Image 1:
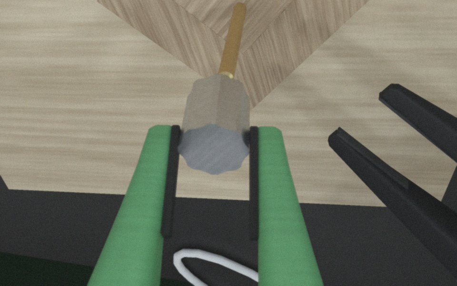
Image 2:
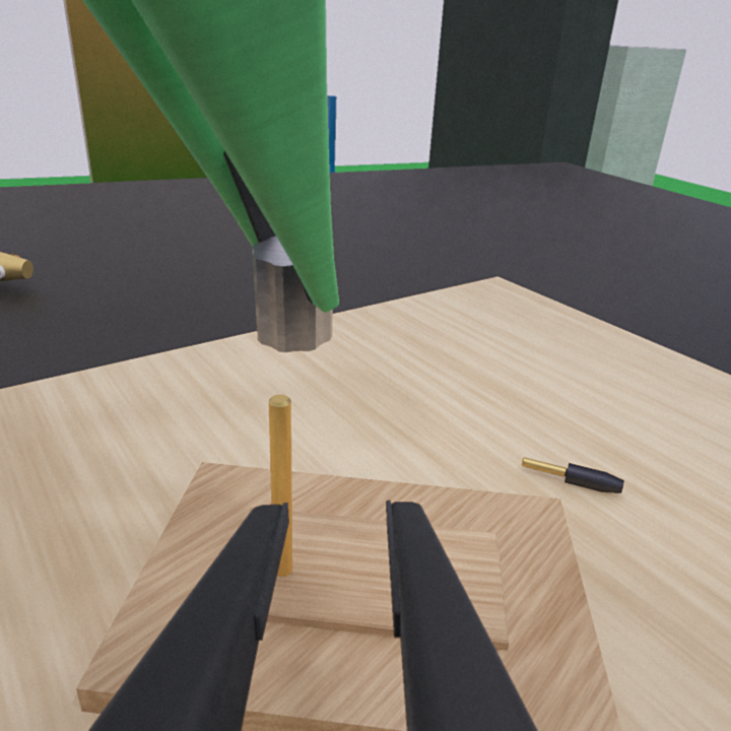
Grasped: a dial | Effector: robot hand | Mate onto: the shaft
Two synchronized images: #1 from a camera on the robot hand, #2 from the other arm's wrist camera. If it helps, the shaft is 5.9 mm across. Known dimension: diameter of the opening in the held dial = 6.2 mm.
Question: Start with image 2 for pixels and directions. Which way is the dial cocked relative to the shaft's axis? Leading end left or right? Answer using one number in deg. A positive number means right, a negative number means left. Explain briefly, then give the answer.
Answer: Leading end at (294, 334)
10 mm back along its center line: (293, 297)
If it were straight, that would be at (294, 296)
The difference has a component of 0.8 px left
At about 4.19 px/mm, that's 0.8 / 4.19 = 0.2 mm
Its rear end leans asin(0.2 / 10) = 1° that way, so its leading end points right
Answer: 1

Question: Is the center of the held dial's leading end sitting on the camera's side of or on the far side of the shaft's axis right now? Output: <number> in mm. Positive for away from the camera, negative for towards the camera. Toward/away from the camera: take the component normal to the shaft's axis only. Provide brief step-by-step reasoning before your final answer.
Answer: Image 2: leading end at (294, 334), shaft at (279, 398)
Image 1: leading end at (218, 99), shaft at (225, 80)
Let g be the gap along the axis, d the offset away from image 2's camera, and s the offset to the right in image 2
s ≈ 3.9 mm
In image 2 it looks 15.8 mm out along the axis: 0.86 g + 0.51 d - 0.01 s = 15.8
In image 1 it looks -0.7 mm across the axis (right is positive): -0.97 d + 0.26 s = -0.7
Solving: g = 17.4 mm, d = 1.8 mm
Answer: 1.8

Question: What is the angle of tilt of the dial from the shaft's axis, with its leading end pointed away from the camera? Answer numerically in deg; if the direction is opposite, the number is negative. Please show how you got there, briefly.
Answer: If it were straight, the dial would be seen about 65° from end-on
It's seen about 61° from end-on
Its rear end leans 65 - 61 = 4° towards the camera, so its leading end points away from the camera
Answer: 4
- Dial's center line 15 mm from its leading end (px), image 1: (215, 132)
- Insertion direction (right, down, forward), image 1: [0.11, -0.65, 0.75]
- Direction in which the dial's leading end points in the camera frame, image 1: [0.05, -0.69, 0.72]
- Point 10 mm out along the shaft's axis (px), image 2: (279, 364)
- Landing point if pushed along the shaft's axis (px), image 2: (294, 394)
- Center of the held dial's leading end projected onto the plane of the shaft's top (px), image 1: (225, 69)
